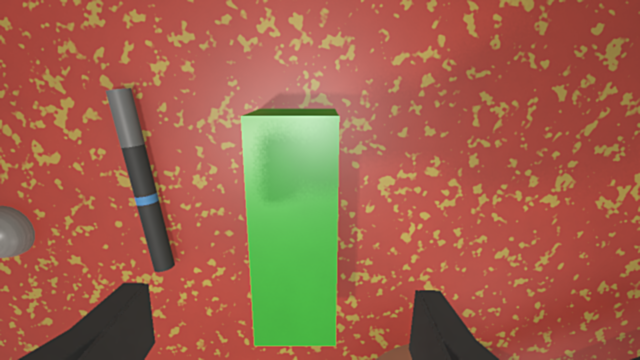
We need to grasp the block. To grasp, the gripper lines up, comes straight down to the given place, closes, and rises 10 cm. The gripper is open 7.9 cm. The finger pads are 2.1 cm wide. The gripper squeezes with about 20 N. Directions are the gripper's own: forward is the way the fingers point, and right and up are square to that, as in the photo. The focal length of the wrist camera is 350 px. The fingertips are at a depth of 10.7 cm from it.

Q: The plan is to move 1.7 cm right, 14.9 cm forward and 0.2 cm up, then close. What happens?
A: A finger hits the block on the way in.

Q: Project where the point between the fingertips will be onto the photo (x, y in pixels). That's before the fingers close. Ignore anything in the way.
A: [329, 181]

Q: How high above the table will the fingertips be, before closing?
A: 2.1 cm

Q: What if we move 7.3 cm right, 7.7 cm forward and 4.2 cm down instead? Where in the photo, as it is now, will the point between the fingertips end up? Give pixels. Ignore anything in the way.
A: [430, 296]

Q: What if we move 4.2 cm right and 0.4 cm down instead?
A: [417, 330]
